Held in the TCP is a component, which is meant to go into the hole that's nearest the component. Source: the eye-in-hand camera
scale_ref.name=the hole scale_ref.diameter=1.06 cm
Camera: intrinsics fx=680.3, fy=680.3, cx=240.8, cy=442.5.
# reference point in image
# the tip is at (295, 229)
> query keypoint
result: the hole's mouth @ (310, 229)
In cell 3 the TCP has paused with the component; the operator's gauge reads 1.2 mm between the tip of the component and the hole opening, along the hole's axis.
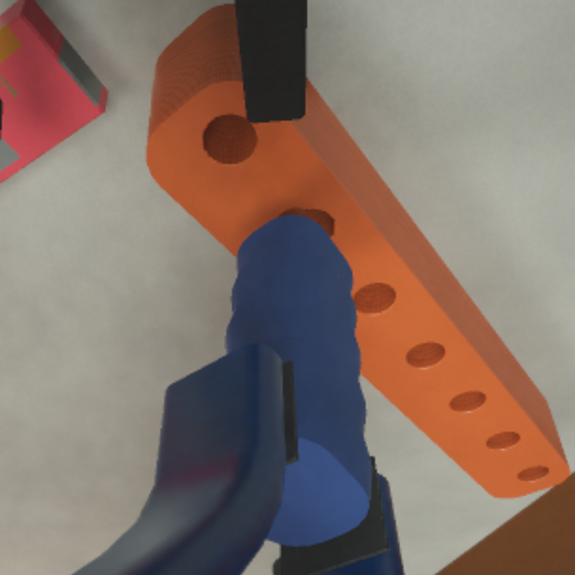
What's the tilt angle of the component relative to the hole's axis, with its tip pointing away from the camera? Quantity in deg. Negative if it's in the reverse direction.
13
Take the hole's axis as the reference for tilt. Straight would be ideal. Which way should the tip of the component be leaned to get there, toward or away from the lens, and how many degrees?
Toward the lens, 13°
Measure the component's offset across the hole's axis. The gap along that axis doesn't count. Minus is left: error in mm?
-3.3 mm
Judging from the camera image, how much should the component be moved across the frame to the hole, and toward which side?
3.3 mm toward the right
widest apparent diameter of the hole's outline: 48 px
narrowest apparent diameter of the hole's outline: 38 px
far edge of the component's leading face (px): (297, 250)
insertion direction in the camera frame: [-0.02, -0.83, 0.55]
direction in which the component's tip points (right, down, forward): [0.07, -0.69, 0.72]
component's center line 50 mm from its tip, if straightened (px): (313, 414)
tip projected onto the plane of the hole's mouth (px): (295, 226)
